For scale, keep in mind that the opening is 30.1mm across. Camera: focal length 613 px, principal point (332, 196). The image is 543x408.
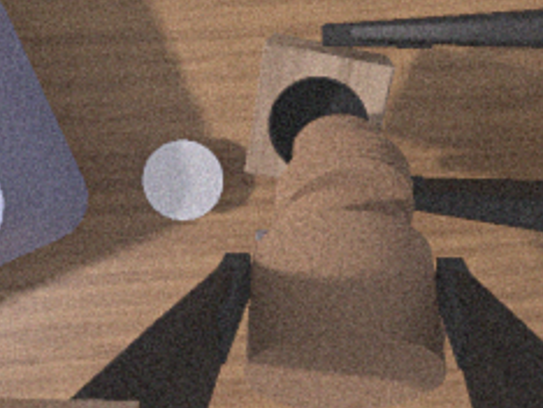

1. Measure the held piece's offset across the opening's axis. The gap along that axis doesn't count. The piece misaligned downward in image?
Yes
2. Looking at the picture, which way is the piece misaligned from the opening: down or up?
Down
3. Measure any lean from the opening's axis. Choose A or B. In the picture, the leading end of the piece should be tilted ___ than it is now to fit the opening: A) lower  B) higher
A
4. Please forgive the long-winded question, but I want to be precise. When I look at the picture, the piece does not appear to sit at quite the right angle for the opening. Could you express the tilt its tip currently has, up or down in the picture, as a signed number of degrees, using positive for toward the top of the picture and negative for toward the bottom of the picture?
+33°
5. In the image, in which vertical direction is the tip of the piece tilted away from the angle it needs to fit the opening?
Up
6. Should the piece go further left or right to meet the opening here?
left
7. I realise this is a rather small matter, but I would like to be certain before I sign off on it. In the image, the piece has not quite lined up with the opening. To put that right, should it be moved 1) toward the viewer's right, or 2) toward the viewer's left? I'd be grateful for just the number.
2
